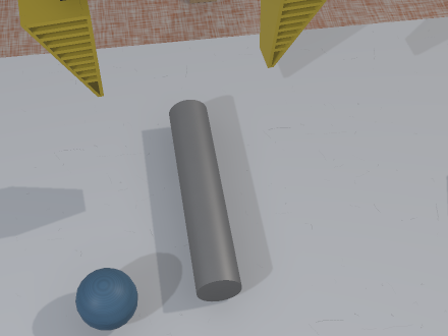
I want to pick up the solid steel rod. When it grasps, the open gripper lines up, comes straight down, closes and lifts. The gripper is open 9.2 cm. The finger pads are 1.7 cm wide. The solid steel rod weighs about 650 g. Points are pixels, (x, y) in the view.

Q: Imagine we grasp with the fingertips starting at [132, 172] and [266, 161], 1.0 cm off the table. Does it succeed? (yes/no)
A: yes
